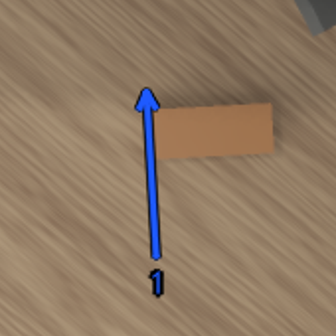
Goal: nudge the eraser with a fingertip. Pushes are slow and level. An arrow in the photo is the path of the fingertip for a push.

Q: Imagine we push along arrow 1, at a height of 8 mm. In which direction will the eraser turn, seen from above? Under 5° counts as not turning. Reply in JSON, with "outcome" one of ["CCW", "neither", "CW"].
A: {"outcome": "CW"}
